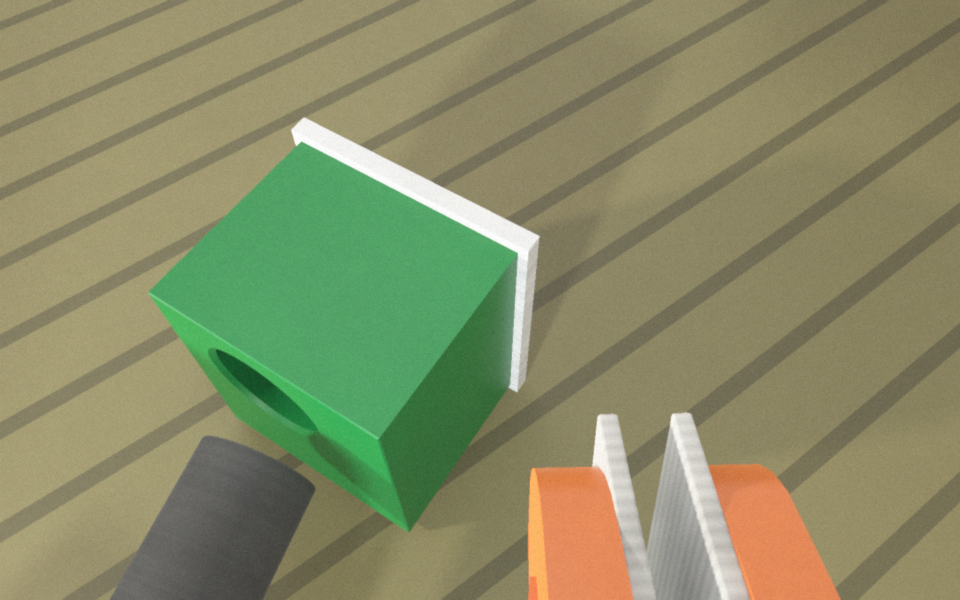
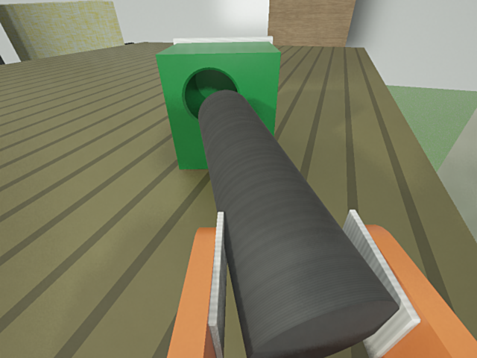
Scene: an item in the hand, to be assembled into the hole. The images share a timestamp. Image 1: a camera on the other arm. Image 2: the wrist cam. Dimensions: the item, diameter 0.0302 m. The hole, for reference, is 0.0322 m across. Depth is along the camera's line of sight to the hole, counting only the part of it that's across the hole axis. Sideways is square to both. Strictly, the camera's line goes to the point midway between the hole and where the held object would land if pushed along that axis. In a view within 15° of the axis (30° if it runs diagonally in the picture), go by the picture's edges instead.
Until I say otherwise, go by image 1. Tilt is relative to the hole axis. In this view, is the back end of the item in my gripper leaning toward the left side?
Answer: No
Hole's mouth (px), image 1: [263, 394]
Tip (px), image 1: [259, 464]
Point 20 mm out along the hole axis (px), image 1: [208, 459]
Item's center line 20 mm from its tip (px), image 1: [218, 543]
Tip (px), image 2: [225, 117]
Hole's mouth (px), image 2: [211, 99]
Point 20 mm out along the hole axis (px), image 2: [208, 111]
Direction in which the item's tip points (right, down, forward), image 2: [-0.22, -0.60, 0.77]
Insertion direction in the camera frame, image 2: [-0.01, -0.59, 0.80]
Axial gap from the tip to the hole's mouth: 1.4 cm
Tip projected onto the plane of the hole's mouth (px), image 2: [226, 109]
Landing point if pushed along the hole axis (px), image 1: [295, 421]
